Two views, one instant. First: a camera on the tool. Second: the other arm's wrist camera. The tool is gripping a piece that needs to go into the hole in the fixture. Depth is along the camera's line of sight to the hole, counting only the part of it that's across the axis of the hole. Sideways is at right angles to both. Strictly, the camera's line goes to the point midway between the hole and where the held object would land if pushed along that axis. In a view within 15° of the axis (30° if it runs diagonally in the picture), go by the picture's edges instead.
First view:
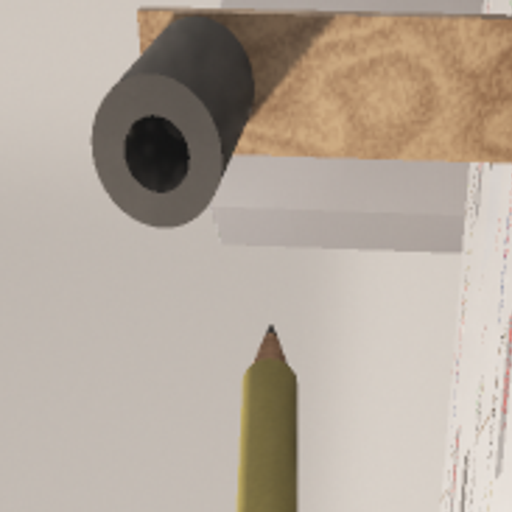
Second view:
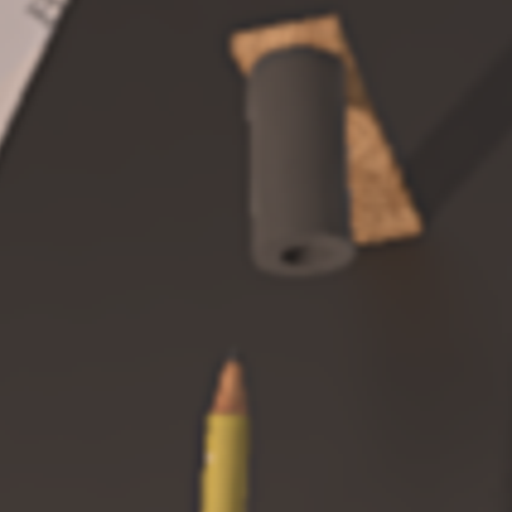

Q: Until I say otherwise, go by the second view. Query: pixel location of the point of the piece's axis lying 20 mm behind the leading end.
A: x=228, y=444
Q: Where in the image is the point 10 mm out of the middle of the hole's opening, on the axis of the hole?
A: x=307, y=303
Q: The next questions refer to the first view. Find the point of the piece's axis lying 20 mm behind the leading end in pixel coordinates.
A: x=269, y=406
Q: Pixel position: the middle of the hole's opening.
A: x=156, y=155
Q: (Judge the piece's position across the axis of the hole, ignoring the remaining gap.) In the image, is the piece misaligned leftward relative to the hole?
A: No
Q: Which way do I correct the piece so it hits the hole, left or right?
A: left
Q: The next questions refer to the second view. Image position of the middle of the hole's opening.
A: x=304, y=255
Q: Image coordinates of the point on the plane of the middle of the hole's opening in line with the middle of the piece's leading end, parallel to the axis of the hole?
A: x=233, y=302
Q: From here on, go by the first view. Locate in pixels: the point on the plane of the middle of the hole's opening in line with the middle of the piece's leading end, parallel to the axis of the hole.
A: x=277, y=302
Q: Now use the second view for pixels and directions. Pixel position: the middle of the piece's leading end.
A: x=235, y=347
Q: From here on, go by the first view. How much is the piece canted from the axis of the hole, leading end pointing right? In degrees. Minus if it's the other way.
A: -9
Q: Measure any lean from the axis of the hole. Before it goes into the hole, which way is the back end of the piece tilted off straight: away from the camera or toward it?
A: The back end is tilted 6° away from the camera.
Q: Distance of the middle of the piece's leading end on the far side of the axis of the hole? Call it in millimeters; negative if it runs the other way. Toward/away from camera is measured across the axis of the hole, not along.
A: 10
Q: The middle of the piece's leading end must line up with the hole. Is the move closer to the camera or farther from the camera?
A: Closer
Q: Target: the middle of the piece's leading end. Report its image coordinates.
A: x=271, y=327
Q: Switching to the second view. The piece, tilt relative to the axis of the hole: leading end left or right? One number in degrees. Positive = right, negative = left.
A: 8
